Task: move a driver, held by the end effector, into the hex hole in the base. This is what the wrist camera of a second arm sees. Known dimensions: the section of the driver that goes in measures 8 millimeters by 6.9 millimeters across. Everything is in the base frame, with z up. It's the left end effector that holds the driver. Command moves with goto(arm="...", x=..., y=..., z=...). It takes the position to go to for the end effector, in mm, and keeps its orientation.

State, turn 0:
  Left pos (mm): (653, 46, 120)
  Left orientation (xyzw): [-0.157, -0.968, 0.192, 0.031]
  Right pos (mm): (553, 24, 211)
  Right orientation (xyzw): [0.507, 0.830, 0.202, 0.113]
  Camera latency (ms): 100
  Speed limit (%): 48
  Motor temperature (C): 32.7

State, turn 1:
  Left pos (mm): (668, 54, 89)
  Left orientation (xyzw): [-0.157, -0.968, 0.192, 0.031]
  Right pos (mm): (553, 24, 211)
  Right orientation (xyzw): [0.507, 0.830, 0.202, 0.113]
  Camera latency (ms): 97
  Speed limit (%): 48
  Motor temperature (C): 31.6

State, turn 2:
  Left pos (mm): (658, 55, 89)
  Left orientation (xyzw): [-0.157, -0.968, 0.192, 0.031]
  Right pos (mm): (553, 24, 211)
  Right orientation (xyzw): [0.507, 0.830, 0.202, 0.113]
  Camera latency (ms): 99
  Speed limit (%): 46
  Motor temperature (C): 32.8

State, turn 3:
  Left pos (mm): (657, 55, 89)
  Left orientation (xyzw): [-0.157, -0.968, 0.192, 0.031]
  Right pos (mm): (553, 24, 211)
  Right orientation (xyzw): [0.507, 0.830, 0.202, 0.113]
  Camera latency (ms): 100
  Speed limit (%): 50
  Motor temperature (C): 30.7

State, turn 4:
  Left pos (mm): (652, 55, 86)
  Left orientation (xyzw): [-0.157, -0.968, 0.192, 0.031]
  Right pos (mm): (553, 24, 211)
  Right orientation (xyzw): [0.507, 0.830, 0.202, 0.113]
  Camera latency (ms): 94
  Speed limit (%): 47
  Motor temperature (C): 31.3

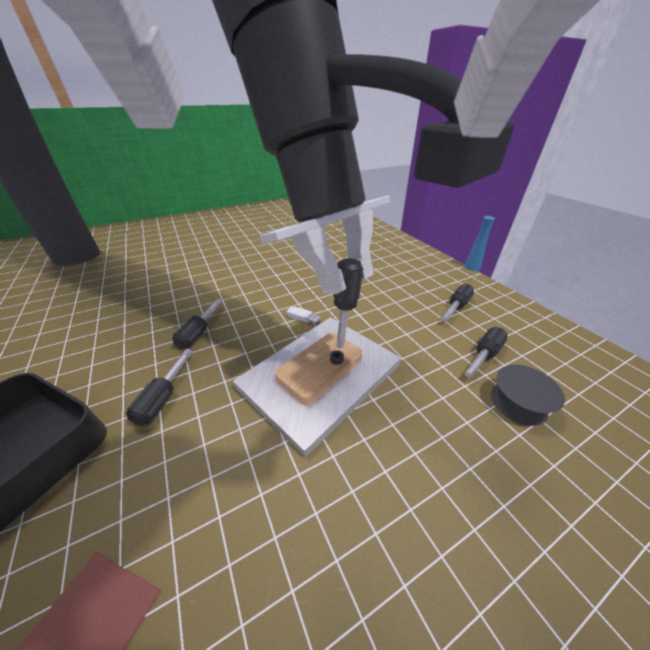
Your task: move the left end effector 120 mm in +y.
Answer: goto(arm="left", x=652, y=175, z=86)
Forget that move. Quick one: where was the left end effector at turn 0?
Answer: (653, 46, 120)
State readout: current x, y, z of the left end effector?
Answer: (652, 55, 86)
